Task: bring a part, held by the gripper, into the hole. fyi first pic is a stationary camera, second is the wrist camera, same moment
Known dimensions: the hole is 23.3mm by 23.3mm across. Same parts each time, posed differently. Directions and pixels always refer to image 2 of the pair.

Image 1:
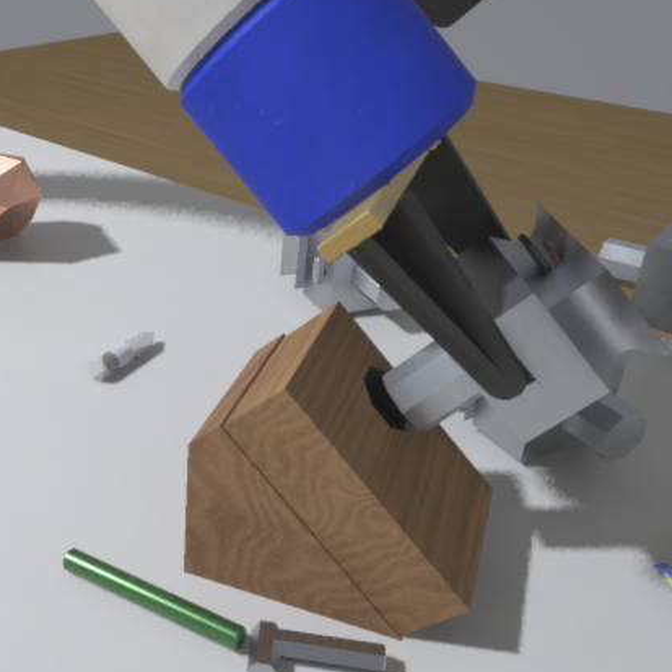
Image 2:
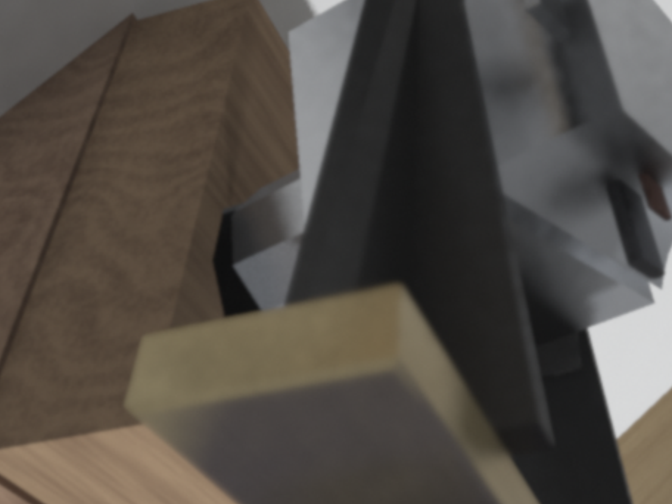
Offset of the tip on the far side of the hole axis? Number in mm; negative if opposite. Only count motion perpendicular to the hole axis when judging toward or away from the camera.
3
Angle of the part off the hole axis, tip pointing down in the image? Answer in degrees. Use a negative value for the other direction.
11
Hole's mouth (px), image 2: (252,276)

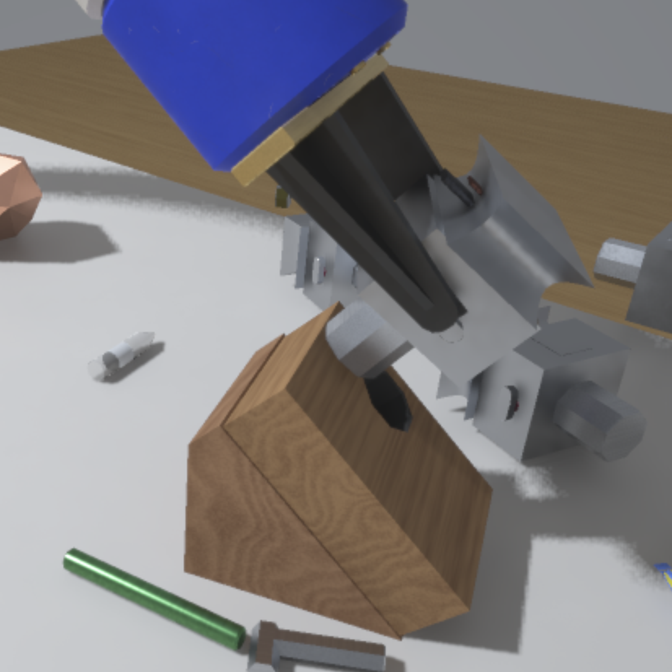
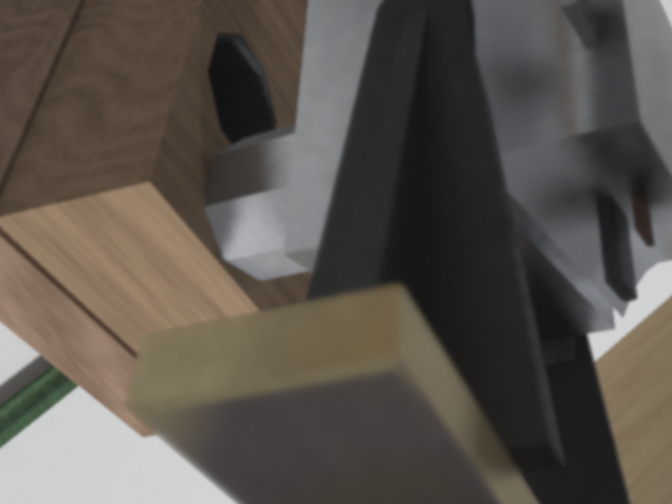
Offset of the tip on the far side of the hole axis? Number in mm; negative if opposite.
-13
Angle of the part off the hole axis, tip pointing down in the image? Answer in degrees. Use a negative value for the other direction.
1
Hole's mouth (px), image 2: (244,98)

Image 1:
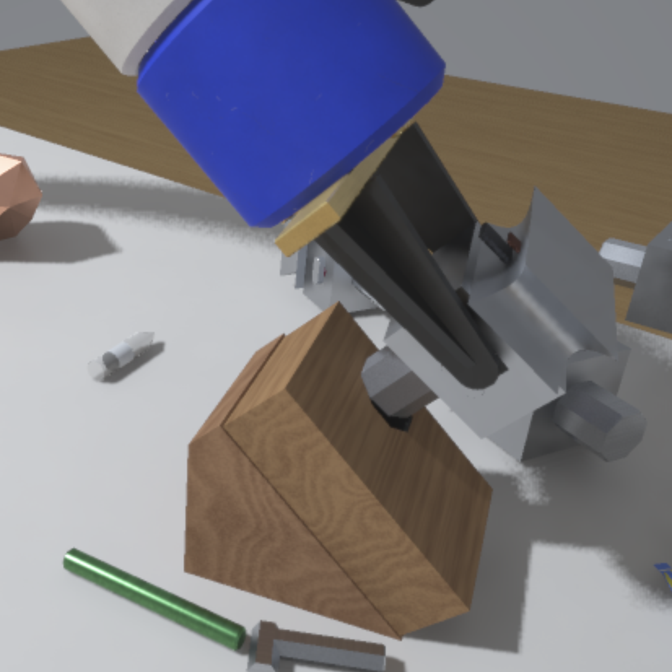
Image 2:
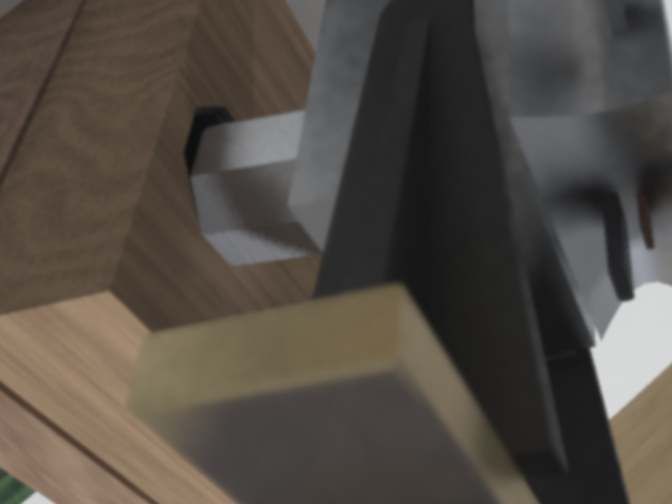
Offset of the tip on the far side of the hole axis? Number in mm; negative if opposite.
-3
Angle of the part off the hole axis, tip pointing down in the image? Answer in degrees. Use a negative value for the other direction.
-4
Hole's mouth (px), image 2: (226,177)

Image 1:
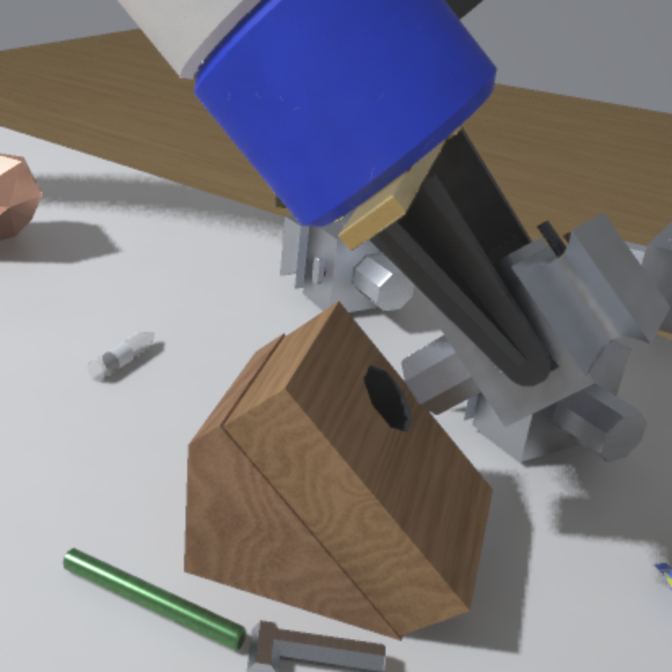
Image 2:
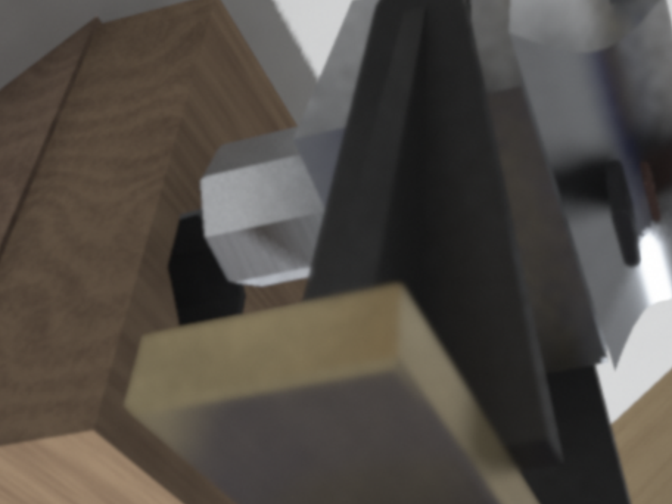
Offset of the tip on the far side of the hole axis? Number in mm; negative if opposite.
-4
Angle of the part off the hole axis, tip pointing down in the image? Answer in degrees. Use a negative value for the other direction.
0
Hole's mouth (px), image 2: (209,282)

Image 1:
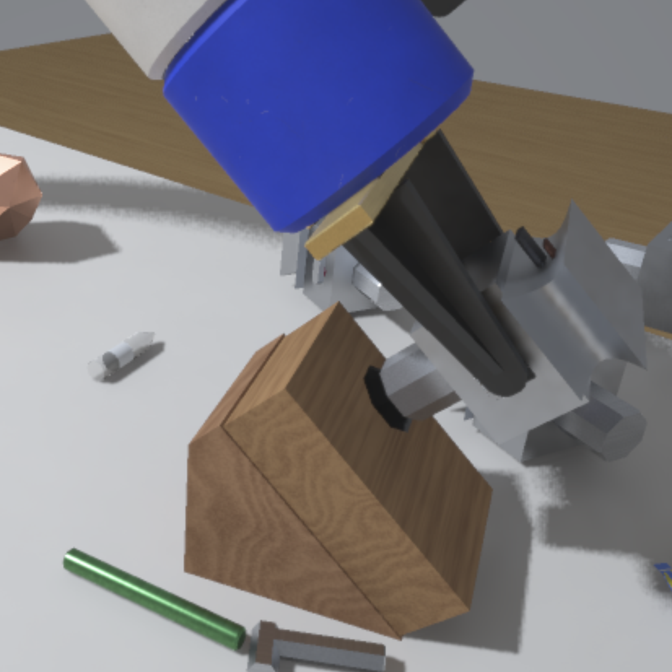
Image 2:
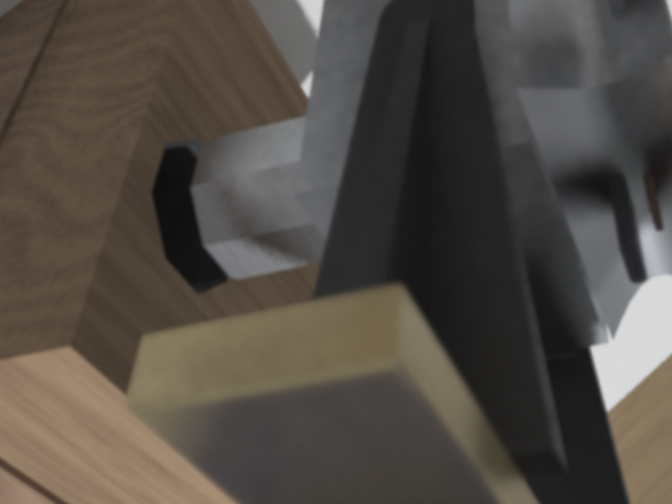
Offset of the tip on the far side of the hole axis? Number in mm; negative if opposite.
0
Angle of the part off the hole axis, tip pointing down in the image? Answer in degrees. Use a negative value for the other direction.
0
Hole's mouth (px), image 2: (197,214)
